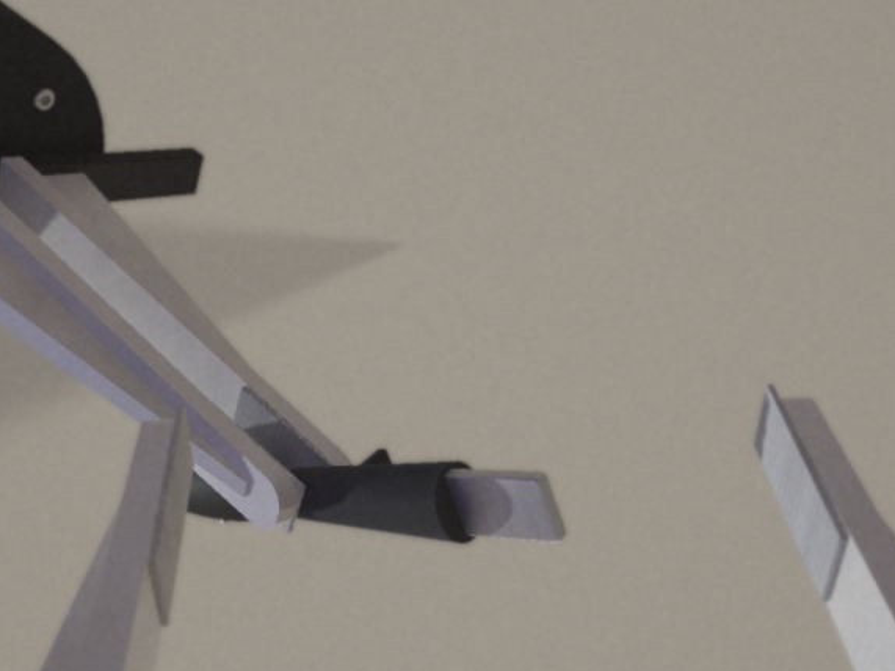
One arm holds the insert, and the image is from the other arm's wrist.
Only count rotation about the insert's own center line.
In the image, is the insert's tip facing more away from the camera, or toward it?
Toward

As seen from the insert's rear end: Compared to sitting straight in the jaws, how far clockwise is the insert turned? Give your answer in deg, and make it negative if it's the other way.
17

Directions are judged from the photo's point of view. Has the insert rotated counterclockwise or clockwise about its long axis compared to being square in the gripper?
Counterclockwise

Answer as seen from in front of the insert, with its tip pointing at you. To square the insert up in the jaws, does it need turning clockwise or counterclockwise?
Clockwise
